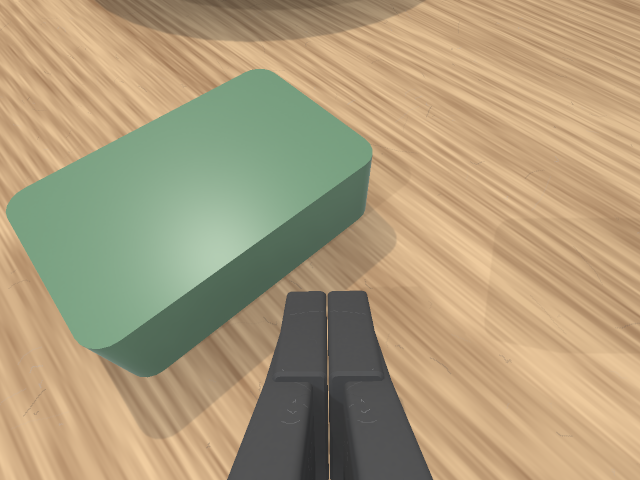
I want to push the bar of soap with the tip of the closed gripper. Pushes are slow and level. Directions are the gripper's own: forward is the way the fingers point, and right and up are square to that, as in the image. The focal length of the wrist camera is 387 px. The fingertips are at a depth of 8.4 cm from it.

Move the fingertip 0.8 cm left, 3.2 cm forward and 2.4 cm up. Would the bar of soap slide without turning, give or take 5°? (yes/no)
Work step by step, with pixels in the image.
The push goes from [327, 338] to [297, 193].
In the image, it goes mostly up.
The center of mass is at [209, 204]. Projected to the push's height, it's at [203, 191].
The push's line passes right of the center of mass.
Pushing up, right of the center of mass, turns it counterclockwise.
Answer: no

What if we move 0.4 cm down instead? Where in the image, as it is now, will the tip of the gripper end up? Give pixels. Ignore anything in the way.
[327, 353]
